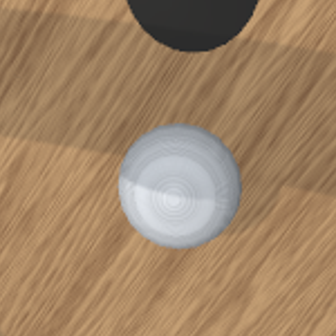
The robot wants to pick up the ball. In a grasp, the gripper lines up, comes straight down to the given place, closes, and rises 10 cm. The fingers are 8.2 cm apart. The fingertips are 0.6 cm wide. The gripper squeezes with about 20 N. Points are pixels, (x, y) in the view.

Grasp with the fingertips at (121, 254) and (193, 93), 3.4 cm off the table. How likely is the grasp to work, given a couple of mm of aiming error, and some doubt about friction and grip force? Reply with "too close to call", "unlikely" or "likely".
likely
